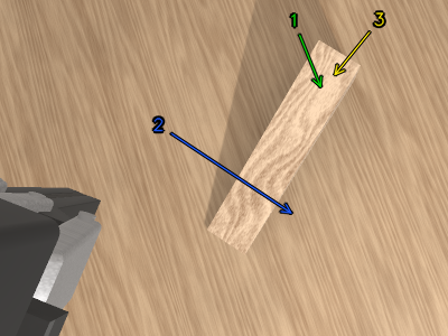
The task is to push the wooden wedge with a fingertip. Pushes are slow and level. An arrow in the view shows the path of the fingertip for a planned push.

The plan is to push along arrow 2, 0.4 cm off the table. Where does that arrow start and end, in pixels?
From [171, 133] to [290, 212]

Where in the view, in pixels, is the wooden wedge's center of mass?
[298, 125]

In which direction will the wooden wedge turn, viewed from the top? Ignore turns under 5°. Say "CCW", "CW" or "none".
CCW
